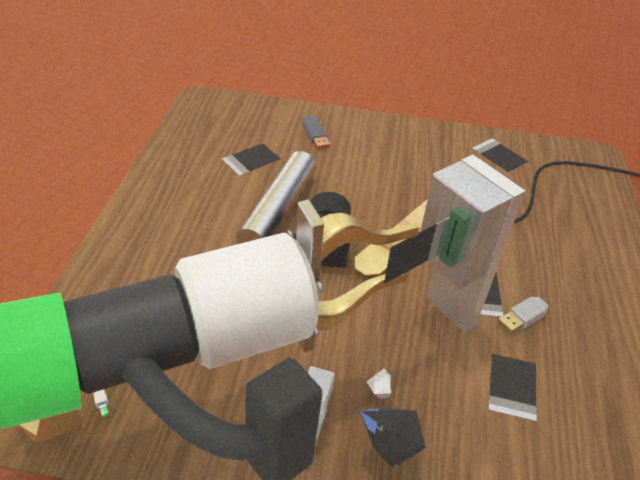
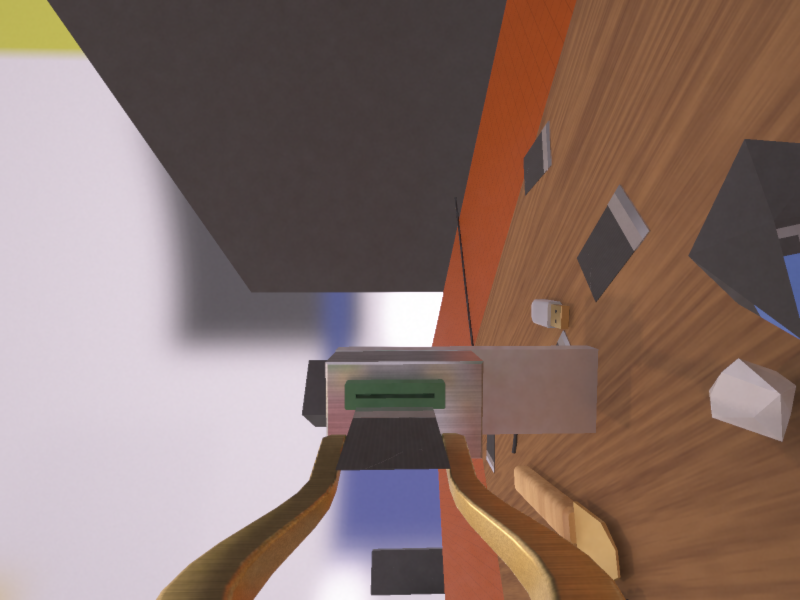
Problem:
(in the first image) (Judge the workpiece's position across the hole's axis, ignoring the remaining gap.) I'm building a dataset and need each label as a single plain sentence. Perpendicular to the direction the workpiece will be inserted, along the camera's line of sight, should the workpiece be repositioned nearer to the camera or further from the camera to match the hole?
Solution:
It should be repositioned nearer to the camera.
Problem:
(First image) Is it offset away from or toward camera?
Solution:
Away
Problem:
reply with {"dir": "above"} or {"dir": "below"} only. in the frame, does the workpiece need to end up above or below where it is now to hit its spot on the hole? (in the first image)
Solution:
{"dir": "below"}
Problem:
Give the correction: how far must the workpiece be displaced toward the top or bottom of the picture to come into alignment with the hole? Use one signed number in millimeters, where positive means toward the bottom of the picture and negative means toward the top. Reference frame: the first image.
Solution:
+4 mm
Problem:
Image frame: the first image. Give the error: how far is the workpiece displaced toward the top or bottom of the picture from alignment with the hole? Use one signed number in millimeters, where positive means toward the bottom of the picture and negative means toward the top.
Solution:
-4 mm
